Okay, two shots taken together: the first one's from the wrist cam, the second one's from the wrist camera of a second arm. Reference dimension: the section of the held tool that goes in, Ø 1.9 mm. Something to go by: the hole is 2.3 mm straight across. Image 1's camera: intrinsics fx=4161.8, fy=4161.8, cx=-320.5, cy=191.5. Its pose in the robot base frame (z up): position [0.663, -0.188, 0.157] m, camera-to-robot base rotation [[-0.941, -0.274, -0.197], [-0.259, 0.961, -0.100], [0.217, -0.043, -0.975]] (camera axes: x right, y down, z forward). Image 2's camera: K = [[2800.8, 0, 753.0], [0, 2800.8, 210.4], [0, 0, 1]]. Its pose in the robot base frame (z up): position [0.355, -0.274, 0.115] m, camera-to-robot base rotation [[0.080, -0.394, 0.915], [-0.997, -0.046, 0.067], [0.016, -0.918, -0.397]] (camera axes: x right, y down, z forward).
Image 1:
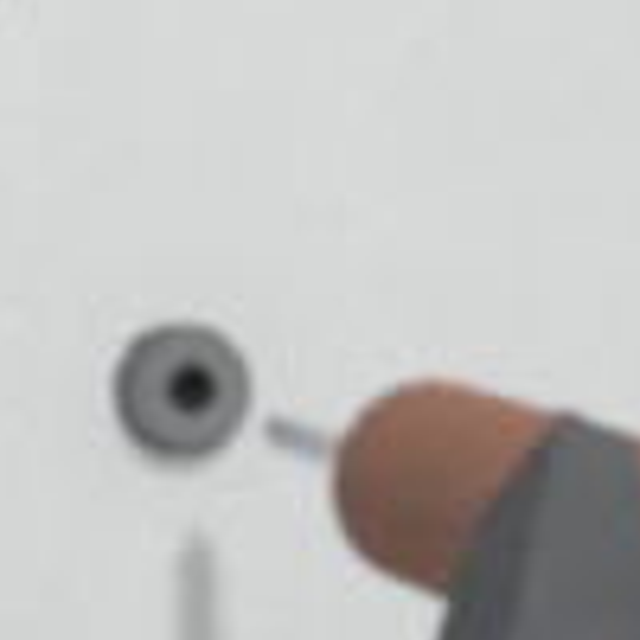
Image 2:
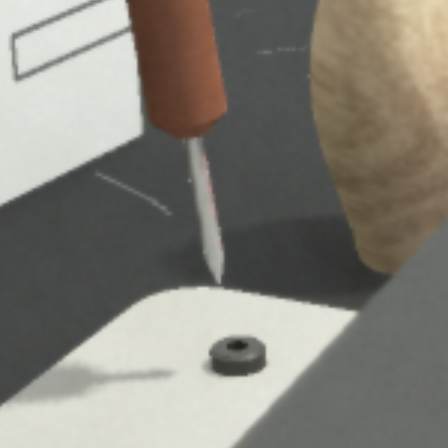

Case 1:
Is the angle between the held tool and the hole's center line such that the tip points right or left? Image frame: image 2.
right

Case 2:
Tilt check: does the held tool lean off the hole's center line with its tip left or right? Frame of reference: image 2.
right

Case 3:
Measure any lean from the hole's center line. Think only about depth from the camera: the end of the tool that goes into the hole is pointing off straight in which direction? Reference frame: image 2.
Toward the camera

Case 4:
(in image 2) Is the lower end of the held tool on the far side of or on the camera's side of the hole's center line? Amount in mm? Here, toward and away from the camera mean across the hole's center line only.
0.5 mm to the camera's side

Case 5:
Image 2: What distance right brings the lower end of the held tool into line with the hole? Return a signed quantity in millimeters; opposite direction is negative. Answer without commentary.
1.4
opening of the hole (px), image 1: (192, 388)
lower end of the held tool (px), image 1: (265, 423)
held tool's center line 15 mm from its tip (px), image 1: (397, 471)
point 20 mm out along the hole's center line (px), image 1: (370, 390)
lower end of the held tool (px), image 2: (219, 283)
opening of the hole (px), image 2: (237, 345)
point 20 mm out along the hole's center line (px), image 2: (225, 163)
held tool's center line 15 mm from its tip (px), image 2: (193, 145)
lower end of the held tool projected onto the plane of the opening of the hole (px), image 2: (223, 348)
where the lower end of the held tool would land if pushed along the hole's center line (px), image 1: (204, 421)
